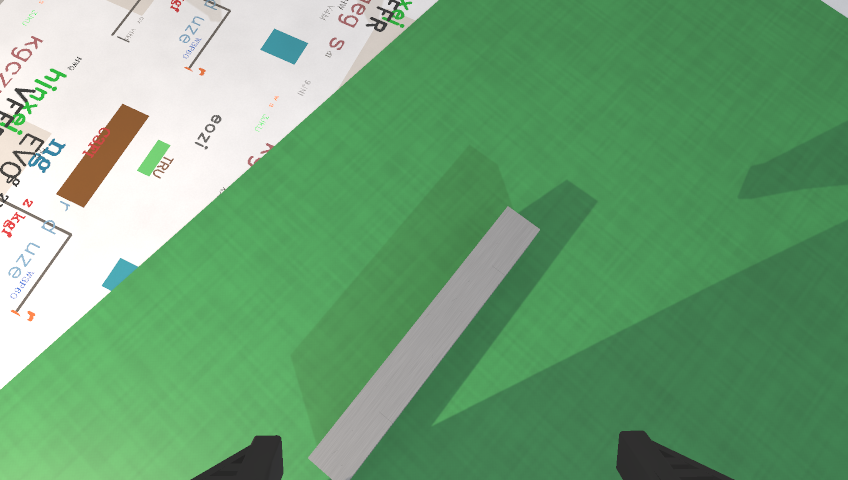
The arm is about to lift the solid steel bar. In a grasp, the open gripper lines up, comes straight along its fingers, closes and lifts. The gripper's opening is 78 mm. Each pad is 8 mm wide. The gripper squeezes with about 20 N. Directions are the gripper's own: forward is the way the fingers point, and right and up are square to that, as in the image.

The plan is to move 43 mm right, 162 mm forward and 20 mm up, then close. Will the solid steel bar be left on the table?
Yes.
